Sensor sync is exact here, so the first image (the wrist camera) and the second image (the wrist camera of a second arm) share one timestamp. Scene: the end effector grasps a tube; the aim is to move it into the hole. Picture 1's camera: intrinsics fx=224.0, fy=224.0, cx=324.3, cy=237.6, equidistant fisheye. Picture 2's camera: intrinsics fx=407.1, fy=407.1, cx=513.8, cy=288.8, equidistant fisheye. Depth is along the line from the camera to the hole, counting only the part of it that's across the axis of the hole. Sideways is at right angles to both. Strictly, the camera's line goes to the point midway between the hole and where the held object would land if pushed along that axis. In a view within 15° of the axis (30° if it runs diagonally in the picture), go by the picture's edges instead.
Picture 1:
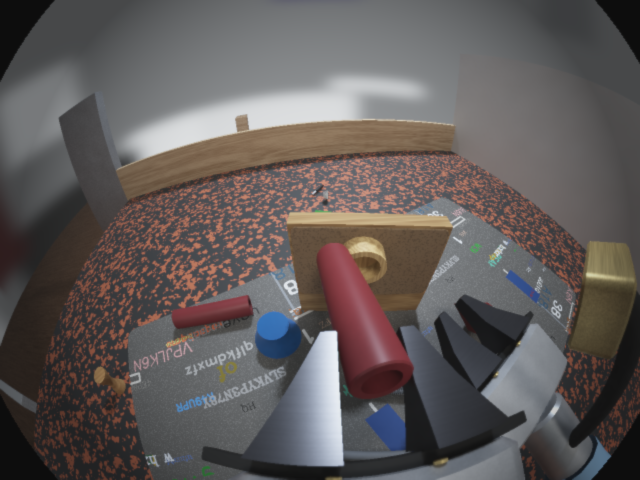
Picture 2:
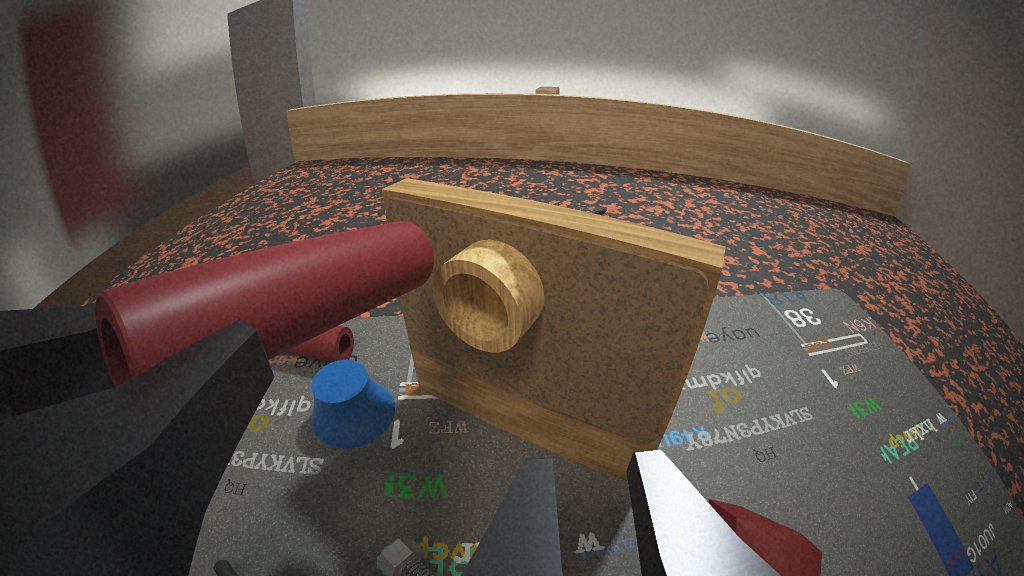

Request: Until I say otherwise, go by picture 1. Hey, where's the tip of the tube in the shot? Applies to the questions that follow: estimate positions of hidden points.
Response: (333, 258)
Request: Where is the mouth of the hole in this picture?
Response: (363, 269)
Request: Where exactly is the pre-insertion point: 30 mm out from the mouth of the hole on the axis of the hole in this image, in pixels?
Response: (365, 298)
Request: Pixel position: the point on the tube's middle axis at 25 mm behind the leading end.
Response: (339, 275)
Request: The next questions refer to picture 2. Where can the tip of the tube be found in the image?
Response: (403, 255)
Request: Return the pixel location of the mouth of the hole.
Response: (474, 308)
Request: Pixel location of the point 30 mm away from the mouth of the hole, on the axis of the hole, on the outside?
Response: (424, 354)
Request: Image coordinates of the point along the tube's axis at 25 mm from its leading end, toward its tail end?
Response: (363, 269)
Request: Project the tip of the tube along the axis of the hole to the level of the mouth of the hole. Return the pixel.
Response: (417, 246)
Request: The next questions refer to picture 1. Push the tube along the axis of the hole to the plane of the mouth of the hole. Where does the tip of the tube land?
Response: (333, 251)
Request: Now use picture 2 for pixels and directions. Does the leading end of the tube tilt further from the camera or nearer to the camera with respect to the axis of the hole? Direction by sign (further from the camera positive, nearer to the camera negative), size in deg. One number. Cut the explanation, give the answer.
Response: 21
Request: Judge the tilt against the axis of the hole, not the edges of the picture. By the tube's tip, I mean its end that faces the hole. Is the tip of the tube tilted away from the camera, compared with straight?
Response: Yes
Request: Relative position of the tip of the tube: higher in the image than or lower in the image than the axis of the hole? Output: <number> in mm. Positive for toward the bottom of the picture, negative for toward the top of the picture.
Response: -32.2
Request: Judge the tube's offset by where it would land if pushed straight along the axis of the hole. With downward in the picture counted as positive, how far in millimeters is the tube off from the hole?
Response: -32.2 mm
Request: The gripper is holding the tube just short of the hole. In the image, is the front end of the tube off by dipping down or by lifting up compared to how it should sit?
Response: down
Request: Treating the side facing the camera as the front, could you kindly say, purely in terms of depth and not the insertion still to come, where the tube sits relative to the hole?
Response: Behind it
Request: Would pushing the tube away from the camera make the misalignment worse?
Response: Yes
